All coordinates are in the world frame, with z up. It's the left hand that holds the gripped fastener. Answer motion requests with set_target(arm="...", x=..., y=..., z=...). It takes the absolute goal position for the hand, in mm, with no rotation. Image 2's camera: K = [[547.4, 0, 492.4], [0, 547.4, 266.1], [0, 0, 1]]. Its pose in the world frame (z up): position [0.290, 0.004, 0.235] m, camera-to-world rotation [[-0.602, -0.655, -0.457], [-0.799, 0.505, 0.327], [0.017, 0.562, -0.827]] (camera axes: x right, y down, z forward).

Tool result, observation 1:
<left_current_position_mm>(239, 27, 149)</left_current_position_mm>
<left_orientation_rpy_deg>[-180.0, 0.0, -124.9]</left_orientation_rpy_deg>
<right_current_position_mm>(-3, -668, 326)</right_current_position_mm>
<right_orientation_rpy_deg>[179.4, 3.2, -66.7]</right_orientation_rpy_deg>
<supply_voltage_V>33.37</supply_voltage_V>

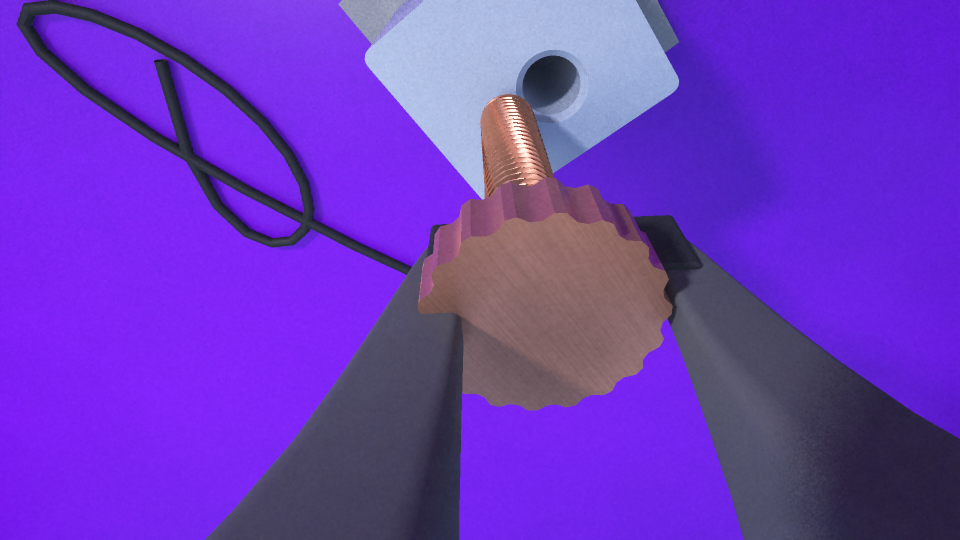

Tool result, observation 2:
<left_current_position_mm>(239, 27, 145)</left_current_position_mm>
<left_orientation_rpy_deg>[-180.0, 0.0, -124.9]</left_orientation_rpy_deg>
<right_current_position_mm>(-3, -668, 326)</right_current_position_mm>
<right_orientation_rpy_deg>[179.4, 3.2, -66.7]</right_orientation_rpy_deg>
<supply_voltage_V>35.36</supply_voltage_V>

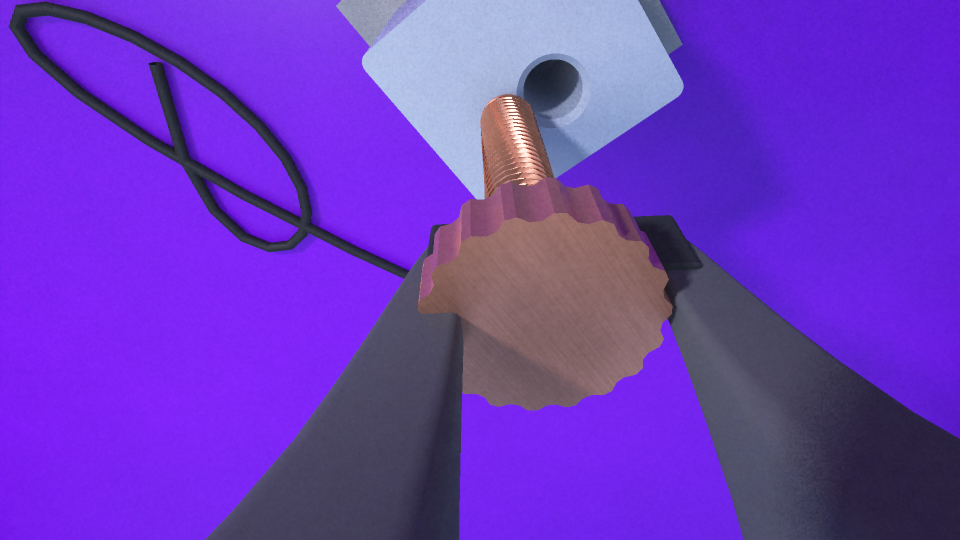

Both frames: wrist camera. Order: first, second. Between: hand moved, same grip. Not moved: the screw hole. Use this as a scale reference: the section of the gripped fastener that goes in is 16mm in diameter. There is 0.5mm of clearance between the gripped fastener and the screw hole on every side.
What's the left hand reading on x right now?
239

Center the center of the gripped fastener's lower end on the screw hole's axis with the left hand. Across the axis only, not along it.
set_target(arm="left", x=237, y=12, z=145)
